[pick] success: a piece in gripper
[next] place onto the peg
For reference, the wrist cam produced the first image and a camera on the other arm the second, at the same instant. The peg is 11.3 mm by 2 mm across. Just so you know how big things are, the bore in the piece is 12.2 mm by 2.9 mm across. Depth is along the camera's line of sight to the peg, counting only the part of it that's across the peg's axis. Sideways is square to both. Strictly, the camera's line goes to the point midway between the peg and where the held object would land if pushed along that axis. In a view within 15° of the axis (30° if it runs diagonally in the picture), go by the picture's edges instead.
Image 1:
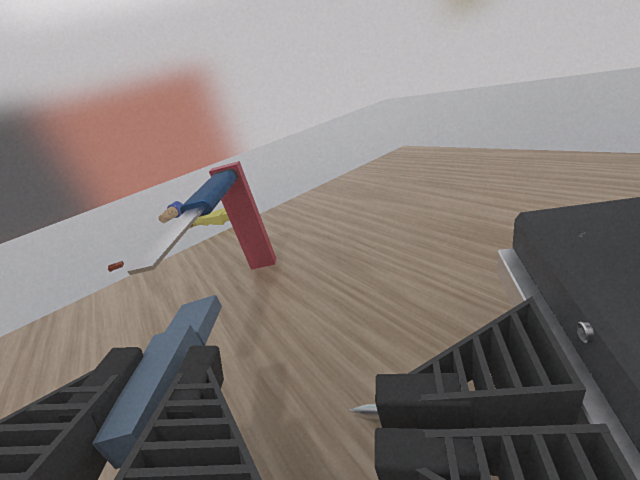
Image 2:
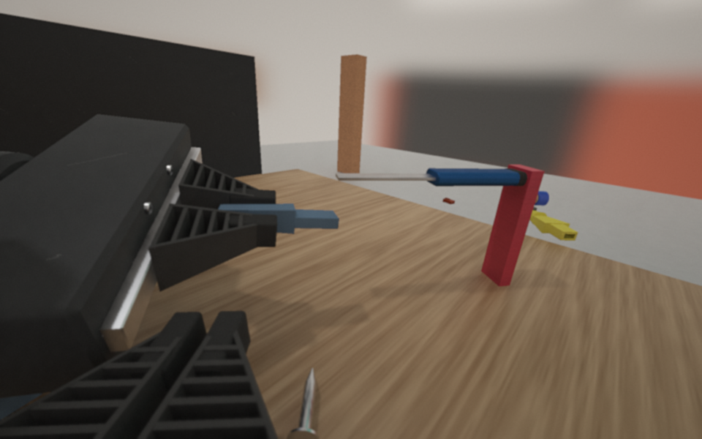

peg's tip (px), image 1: (140, 270)
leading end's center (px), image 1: (202, 305)
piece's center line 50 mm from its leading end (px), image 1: (146, 408)
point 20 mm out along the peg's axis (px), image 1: (112, 302)
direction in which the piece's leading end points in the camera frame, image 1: [-0.04, -0.39, 0.92]
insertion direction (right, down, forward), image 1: [0.00, -0.48, 0.88]
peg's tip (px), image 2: (337, 176)
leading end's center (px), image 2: (335, 219)
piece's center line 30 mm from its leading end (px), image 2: (283, 218)
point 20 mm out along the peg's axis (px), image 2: (304, 176)
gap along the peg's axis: 3.2 mm
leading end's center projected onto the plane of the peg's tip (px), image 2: (341, 219)
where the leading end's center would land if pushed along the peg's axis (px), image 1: (204, 300)
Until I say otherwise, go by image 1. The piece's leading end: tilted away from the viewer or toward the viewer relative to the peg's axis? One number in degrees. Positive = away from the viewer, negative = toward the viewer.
6.0
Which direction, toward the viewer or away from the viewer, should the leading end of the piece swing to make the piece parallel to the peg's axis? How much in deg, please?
toward, 6.0 deg
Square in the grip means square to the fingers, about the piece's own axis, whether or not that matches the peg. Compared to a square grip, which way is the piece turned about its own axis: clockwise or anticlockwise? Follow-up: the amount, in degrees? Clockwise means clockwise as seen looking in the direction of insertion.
anticlockwise, 18.2 deg
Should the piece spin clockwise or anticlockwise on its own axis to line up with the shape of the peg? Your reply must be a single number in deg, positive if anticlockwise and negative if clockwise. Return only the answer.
-3.3
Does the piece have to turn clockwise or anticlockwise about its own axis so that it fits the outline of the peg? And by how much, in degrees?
clockwise, 3.3 deg
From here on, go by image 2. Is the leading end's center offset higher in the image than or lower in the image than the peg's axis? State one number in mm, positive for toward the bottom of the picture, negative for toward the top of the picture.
25.4
